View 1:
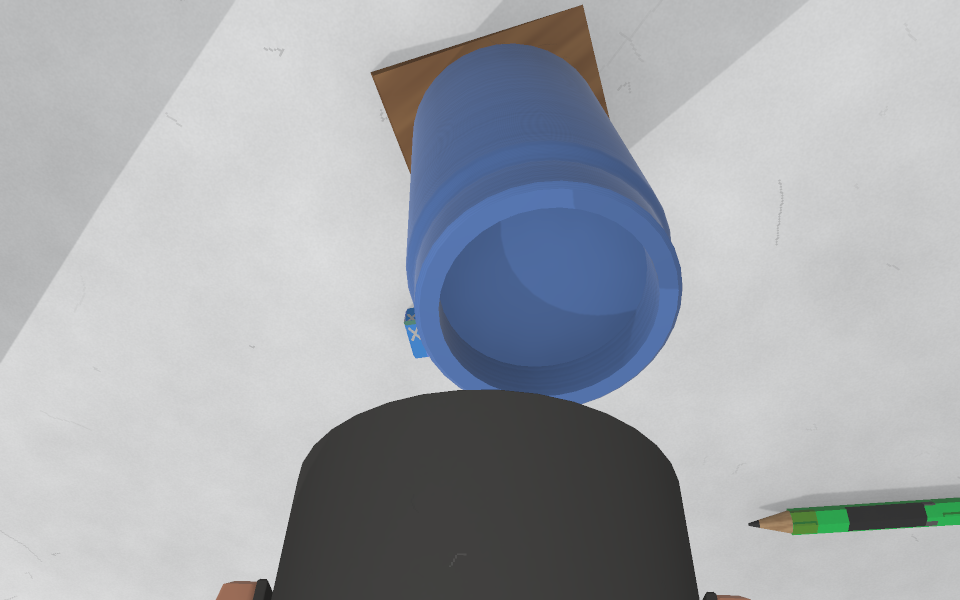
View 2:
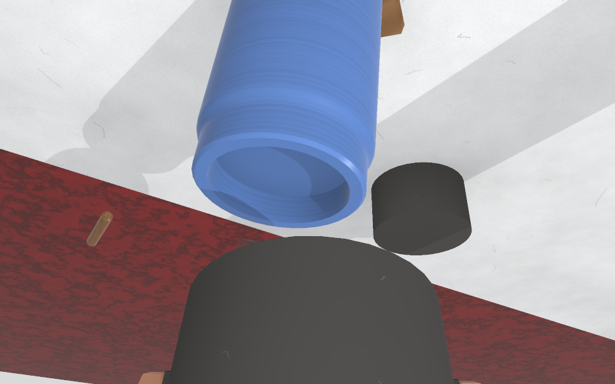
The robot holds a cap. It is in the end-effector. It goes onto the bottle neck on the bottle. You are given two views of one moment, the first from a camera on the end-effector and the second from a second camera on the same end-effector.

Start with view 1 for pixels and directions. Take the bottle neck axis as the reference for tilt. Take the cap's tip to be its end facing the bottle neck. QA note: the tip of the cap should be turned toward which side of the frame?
Left
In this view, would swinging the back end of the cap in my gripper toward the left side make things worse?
Yes
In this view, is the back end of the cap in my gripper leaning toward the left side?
Yes
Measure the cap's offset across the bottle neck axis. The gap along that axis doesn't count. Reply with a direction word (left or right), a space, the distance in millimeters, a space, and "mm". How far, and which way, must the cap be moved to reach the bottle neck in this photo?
right 14.4 mm
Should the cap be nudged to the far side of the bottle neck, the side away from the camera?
No
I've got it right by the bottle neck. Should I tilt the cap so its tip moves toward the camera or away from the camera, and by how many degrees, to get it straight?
Tip away from the camera, 13°
